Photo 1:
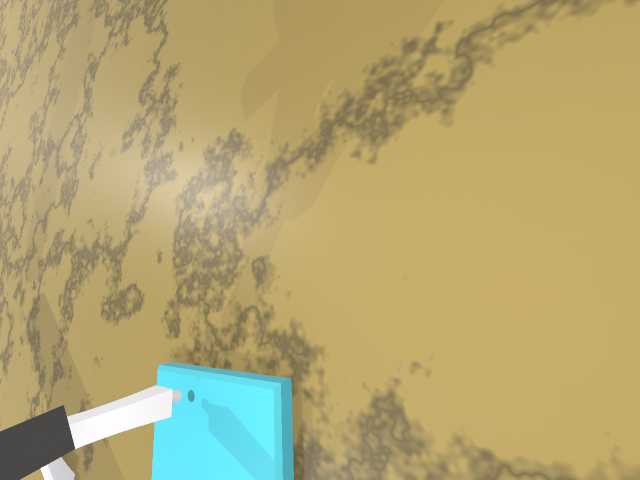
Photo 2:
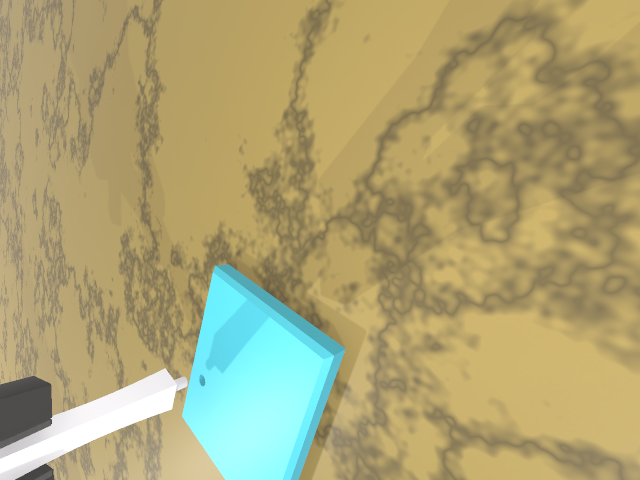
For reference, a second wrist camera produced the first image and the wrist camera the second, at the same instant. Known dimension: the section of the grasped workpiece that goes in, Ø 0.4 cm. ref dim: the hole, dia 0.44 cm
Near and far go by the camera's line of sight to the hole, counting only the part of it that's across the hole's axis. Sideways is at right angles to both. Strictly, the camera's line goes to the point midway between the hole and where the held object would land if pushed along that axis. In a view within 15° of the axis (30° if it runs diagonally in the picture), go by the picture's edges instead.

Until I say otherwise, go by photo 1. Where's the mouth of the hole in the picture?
(191, 396)
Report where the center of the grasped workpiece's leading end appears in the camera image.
(178, 395)
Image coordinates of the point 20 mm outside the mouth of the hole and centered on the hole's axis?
(139, 414)
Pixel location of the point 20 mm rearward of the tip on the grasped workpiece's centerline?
(122, 414)
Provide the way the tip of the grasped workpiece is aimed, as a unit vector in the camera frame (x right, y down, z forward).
[0.52, 0.13, 0.84]
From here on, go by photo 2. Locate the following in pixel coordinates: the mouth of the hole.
(201, 380)
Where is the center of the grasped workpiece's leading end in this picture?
(184, 381)
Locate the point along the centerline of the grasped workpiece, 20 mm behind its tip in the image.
(125, 406)
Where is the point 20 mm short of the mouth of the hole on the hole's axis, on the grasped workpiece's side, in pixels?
(147, 404)
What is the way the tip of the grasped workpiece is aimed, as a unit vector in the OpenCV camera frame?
[0.60, -0.02, 0.80]
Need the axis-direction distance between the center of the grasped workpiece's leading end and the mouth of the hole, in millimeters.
6.0
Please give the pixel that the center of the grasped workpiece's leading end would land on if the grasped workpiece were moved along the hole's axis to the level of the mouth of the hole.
(199, 375)
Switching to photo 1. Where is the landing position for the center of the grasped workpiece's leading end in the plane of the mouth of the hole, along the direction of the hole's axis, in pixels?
(192, 390)
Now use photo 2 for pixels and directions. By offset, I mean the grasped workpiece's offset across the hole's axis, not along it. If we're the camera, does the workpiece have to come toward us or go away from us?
toward us
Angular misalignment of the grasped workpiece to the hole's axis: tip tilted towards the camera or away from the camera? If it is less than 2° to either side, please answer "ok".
ok
